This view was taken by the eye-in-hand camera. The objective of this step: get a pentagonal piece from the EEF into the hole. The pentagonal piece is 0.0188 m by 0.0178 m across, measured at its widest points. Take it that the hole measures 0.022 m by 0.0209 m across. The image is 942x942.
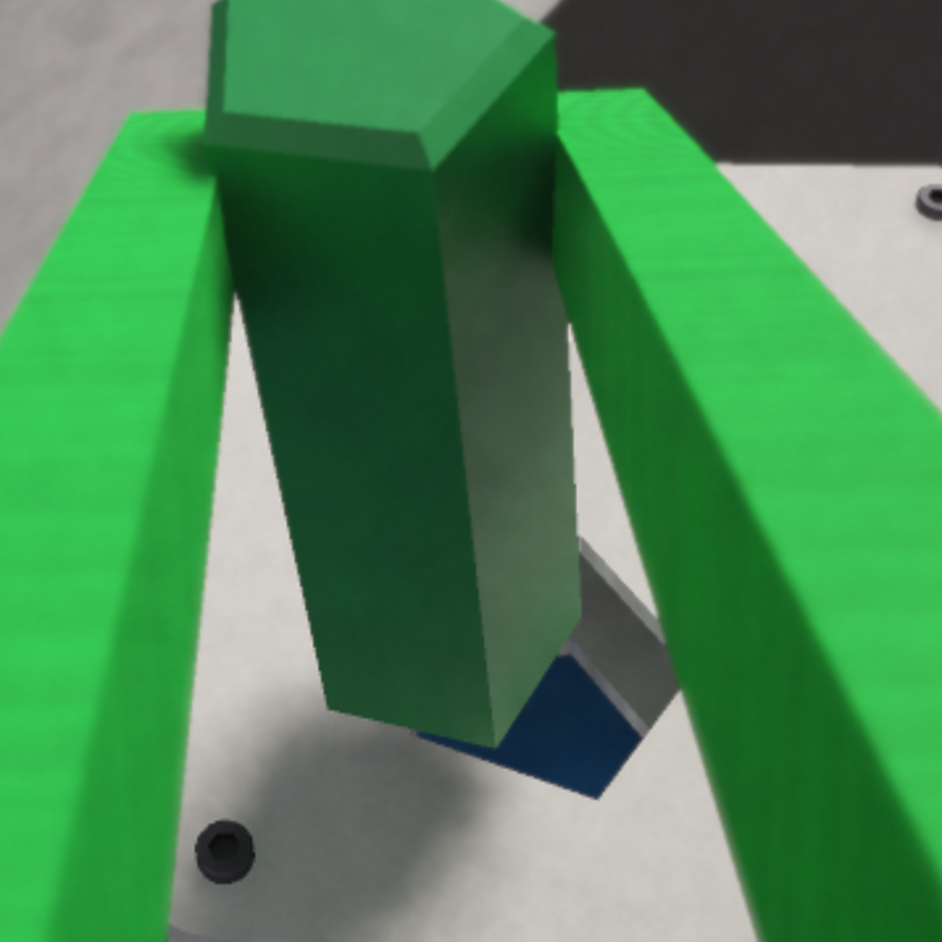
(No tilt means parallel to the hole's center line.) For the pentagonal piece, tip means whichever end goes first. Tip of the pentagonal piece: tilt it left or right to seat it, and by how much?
Left by 4°
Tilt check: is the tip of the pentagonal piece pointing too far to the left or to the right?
right
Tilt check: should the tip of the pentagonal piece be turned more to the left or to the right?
left
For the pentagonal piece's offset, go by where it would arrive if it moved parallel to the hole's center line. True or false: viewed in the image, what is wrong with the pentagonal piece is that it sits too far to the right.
False
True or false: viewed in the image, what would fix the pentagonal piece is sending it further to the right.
True
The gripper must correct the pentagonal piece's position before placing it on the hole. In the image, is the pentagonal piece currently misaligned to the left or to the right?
To the left
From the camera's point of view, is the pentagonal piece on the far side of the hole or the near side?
The near side
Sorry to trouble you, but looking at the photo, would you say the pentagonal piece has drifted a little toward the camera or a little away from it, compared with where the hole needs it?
toward
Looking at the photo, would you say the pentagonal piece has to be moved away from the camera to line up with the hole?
Yes
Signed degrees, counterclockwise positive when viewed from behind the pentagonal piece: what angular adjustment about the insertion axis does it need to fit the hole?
-5
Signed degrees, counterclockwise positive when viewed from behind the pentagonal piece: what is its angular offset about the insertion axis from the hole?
+5
